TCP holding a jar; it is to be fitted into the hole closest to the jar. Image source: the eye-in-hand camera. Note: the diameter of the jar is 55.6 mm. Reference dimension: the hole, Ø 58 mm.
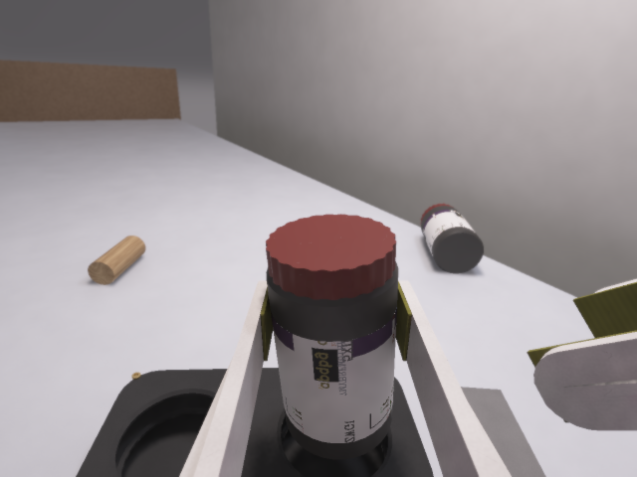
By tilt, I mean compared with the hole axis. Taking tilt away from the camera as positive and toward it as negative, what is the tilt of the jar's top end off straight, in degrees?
-2°
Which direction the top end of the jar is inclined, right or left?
It is inclined to the left.
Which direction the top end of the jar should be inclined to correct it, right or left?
It should be inclined to the right.
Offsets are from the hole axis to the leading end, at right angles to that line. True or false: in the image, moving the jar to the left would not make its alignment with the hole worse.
True
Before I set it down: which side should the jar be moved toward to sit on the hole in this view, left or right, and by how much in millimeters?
Left, 1.0 millimeters
